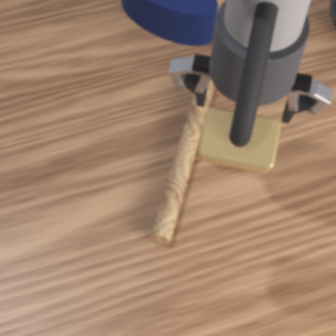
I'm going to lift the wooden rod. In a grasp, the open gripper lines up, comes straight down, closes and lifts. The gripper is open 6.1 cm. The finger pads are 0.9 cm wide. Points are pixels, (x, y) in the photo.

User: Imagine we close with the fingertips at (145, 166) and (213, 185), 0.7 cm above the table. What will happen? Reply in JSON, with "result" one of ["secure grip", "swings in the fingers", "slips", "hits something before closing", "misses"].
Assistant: {"result": "secure grip"}
